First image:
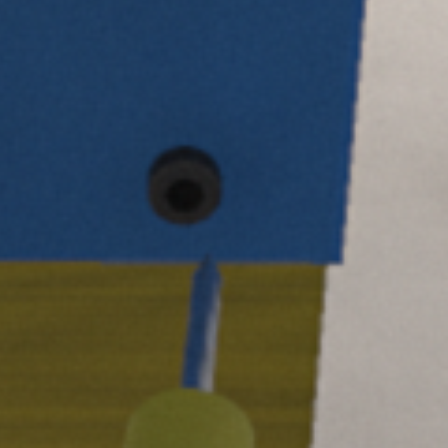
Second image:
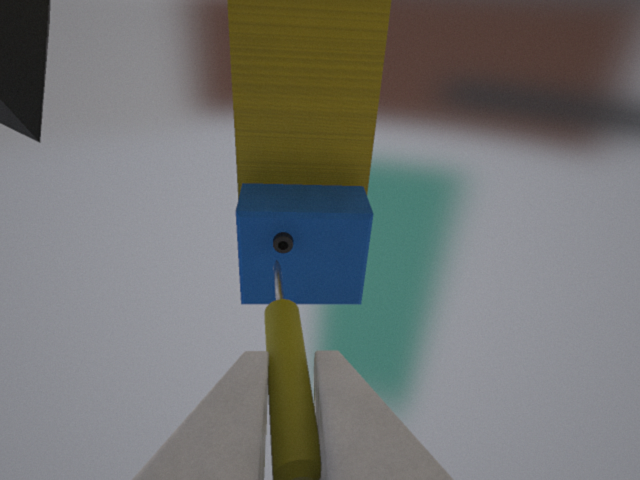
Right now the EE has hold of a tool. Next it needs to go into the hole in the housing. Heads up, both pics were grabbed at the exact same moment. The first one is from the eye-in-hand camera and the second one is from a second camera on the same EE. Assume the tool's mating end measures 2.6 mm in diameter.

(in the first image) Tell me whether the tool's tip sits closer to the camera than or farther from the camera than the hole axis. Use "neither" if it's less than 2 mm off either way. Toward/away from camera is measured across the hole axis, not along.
neither
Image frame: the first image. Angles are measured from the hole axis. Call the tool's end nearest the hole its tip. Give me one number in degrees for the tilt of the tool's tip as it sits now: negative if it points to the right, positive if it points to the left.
-5.1°
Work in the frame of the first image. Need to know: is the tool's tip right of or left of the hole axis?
Right
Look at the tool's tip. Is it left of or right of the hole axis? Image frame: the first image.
Right
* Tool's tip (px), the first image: (209,255)
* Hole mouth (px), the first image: (184,195)
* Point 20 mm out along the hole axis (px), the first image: (189,317)
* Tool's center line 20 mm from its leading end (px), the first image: (195,392)
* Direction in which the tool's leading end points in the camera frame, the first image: [0.03, -0.48, 0.88]
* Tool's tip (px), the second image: (276,260)
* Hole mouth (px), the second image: (283,245)
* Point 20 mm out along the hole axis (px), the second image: (282,279)
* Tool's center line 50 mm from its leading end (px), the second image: (289,383)
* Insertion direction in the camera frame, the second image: [-0.06, -0.52, 0.85]
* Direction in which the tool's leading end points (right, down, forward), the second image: [-0.15, -0.52, 0.84]
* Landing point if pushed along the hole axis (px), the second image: (277,244)
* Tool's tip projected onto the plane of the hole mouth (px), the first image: (206,199)
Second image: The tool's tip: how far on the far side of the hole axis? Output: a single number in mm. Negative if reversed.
0
